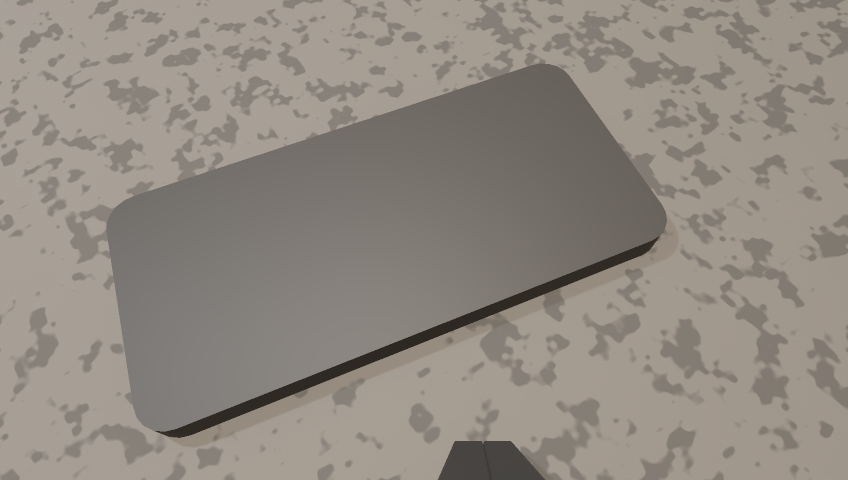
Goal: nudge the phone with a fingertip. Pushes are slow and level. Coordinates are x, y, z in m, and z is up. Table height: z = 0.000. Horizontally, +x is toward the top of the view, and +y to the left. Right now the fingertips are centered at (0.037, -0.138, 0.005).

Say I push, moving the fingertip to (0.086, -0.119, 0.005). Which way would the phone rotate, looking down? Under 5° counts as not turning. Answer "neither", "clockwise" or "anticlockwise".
neither
